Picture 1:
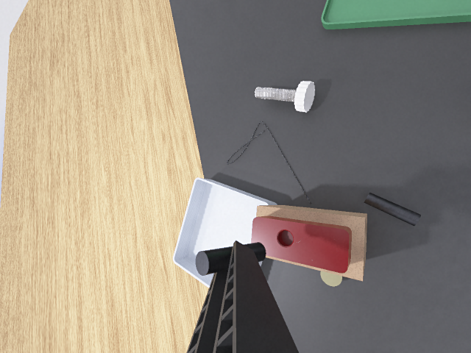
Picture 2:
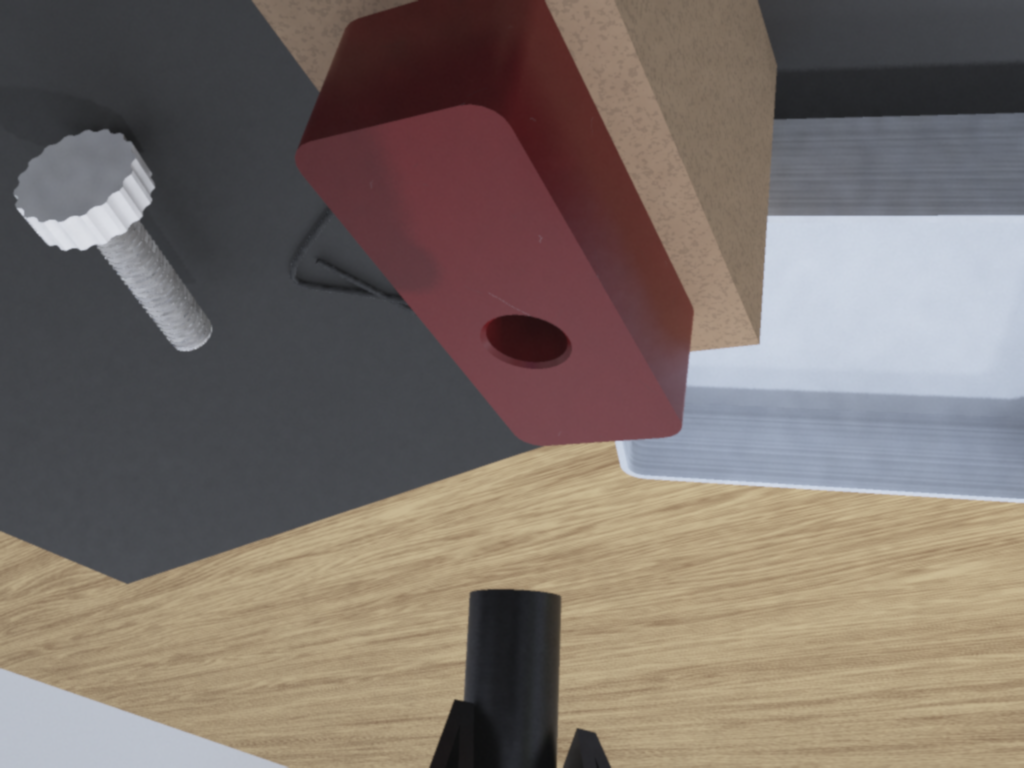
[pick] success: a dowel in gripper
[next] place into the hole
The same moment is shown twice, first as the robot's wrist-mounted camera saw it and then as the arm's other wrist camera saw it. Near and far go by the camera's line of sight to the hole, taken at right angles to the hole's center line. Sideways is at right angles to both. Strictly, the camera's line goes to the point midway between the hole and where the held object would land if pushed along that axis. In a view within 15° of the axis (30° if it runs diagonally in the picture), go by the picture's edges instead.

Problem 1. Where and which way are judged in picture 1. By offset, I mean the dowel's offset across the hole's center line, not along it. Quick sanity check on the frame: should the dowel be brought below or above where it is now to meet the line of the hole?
Above

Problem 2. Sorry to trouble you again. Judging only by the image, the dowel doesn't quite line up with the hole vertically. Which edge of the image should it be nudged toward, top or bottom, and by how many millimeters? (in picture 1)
Top, 1.9 mm

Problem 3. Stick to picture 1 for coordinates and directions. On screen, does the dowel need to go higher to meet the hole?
Yes

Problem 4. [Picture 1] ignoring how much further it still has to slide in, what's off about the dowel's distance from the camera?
it's too far

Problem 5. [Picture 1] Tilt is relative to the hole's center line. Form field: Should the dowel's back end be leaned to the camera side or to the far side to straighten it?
The back end should be leaned 14° to the camera side.

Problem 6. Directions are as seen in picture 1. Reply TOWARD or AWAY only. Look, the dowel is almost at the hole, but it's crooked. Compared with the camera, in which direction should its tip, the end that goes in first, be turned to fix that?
AWAY

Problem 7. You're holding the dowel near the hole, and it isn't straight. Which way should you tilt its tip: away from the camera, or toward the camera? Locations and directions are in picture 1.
away

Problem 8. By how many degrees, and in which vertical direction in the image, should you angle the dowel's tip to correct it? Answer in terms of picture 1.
7° up
